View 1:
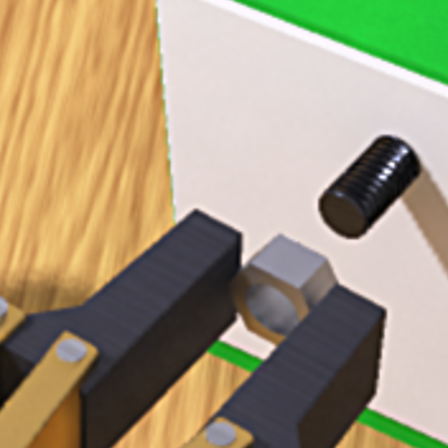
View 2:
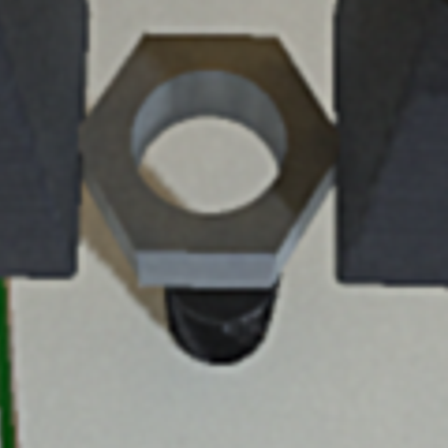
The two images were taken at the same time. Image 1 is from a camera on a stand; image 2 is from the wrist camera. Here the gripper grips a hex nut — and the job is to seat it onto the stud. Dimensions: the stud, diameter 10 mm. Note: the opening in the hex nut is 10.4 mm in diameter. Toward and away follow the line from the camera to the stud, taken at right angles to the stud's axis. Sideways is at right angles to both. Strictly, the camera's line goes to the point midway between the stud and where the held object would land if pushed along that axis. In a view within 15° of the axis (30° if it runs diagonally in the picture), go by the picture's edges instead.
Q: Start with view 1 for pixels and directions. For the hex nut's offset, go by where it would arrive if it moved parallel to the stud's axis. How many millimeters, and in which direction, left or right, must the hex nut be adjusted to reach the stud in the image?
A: 2 mm, left
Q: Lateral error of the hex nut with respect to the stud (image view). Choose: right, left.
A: Right
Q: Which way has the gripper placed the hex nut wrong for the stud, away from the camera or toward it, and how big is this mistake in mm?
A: Away from the camera, 2 mm.
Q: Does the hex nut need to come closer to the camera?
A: Yes.
